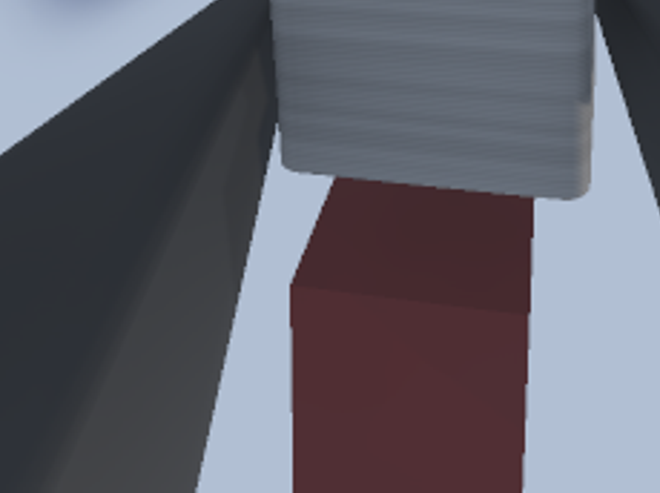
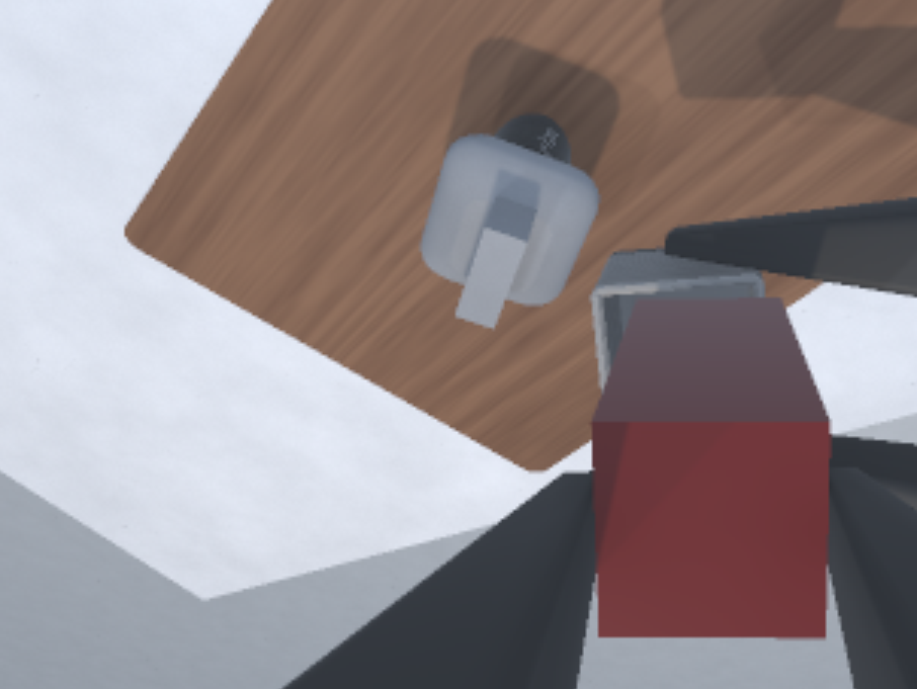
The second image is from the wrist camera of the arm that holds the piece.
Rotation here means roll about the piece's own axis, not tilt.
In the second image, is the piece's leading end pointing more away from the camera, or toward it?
away
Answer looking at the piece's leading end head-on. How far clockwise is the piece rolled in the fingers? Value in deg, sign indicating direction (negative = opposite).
-1
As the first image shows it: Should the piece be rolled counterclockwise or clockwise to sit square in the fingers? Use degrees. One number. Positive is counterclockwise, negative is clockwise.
-1
